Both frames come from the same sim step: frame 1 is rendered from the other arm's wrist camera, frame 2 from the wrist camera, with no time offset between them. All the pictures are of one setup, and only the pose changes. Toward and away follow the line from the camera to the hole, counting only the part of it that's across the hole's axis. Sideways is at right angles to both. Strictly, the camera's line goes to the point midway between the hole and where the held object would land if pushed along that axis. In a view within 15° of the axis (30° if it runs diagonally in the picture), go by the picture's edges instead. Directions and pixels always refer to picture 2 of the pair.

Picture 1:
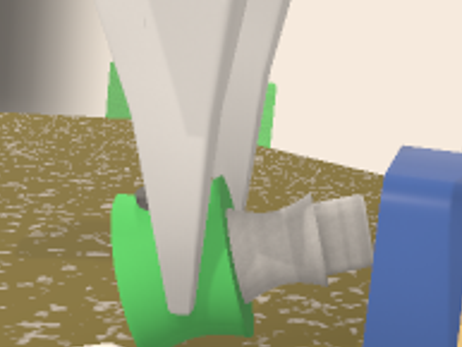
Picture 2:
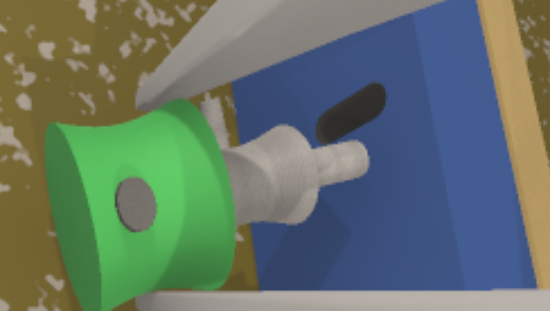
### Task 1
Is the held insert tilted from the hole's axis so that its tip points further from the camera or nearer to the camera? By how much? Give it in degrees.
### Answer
nearer, 10°
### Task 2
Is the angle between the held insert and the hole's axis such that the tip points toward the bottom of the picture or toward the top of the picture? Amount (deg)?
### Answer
up, 17°
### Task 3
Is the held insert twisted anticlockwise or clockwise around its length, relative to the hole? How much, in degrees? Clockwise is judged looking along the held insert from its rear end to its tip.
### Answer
clockwise, 12°
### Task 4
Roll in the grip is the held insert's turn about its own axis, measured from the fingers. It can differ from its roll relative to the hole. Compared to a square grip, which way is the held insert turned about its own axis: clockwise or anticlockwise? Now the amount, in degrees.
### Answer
clockwise, 2°

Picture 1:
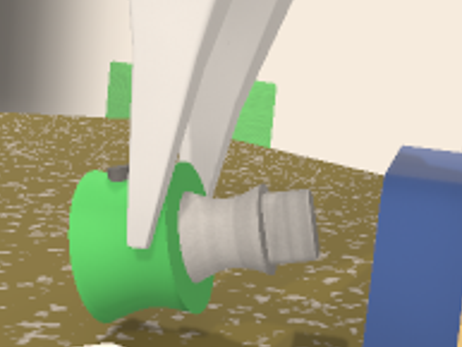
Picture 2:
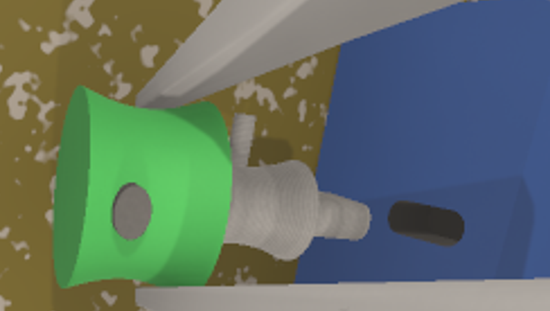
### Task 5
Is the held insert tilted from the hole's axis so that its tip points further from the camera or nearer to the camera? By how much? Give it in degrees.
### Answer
nearer, 13°
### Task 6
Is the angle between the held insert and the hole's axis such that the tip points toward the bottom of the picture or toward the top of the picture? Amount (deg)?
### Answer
down, 2°
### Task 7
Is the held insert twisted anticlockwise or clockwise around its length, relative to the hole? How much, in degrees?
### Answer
clockwise, 1°
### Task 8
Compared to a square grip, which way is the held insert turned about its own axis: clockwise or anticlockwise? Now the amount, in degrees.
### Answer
clockwise, 17°

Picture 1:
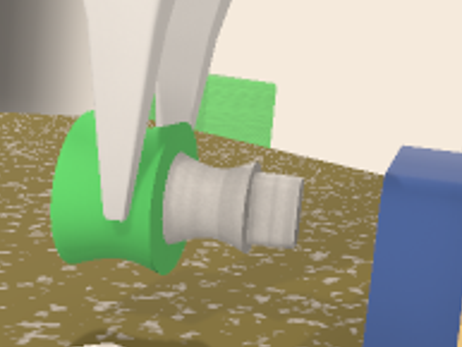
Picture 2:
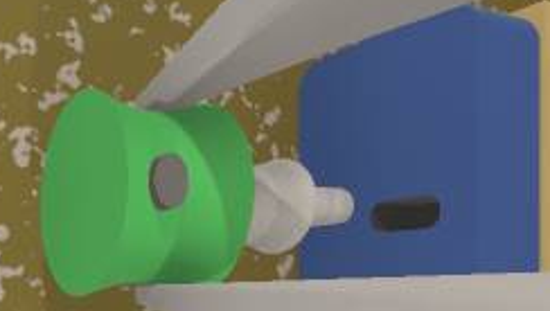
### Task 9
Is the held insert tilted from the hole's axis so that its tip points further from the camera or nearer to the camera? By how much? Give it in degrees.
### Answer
0°
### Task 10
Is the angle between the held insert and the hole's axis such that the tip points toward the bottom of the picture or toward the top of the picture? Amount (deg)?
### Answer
0°
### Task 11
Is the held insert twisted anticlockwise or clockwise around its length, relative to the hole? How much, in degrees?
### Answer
0°
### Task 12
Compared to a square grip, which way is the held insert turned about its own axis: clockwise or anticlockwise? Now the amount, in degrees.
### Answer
0°

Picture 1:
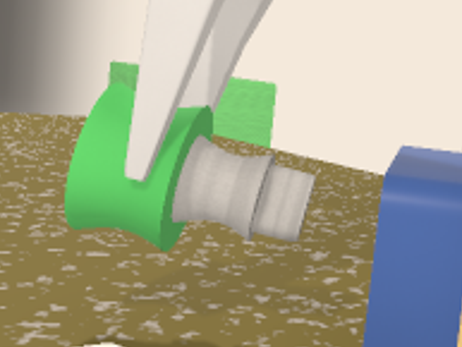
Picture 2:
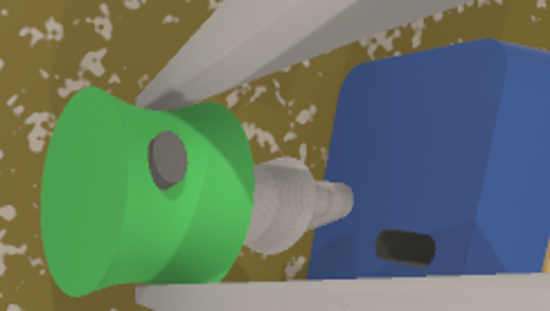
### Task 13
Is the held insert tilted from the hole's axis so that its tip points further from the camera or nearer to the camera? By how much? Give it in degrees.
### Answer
further, 8°
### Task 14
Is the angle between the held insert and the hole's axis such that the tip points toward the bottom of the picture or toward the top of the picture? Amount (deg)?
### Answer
up, 3°
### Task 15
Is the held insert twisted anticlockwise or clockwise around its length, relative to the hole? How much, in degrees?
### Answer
anticlockwise, 22°
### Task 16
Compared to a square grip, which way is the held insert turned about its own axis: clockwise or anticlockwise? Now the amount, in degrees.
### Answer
anticlockwise, 11°

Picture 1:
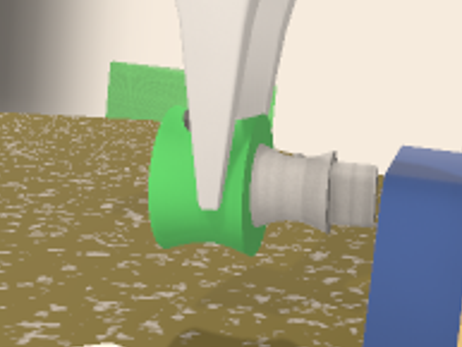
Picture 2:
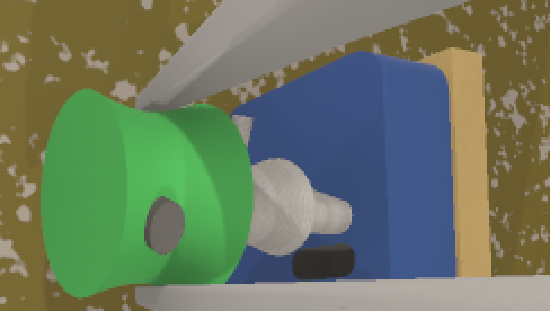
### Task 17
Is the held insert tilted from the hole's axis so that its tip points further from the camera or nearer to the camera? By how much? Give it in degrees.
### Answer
nearer, 2°
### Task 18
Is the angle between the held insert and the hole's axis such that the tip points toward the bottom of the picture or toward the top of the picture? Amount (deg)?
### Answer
0°
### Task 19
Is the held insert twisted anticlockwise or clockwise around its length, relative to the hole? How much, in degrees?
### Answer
clockwise, 24°
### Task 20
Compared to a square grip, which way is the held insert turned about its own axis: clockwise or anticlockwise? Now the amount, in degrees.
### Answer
clockwise, 21°

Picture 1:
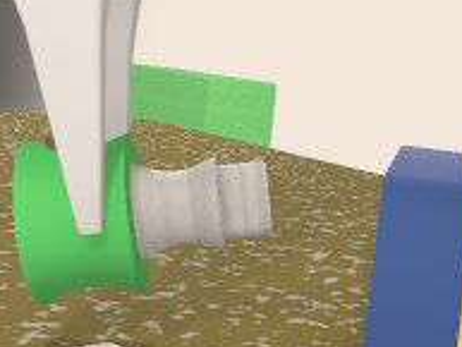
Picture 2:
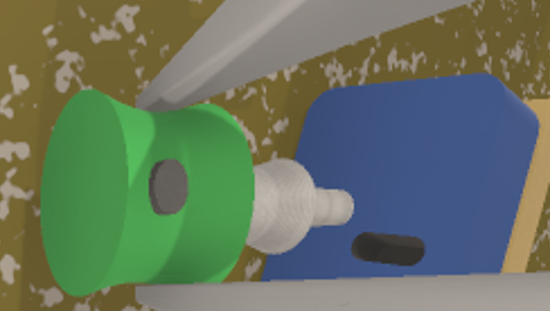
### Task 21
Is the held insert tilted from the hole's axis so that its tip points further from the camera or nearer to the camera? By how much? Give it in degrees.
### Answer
nearer, 7°
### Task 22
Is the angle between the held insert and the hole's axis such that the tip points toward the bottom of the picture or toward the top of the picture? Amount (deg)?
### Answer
up, 17°
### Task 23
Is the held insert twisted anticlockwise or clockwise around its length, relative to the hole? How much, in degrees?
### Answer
anticlockwise, 5°
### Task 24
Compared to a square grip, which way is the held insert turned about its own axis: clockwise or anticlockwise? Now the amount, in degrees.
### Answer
clockwise, 3°
